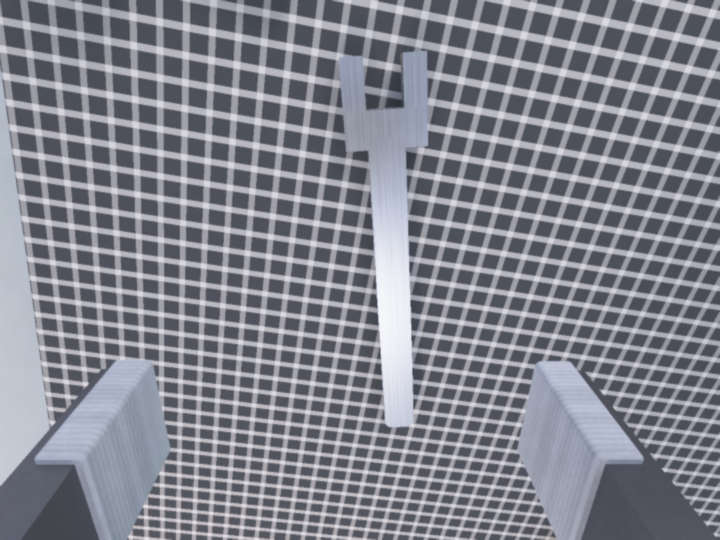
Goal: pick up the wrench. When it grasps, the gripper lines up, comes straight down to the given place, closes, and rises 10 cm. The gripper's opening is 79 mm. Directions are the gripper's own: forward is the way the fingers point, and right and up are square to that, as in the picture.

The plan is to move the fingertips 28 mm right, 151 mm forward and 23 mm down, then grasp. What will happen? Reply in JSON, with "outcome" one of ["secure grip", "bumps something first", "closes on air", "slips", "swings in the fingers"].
{"outcome": "secure grip"}
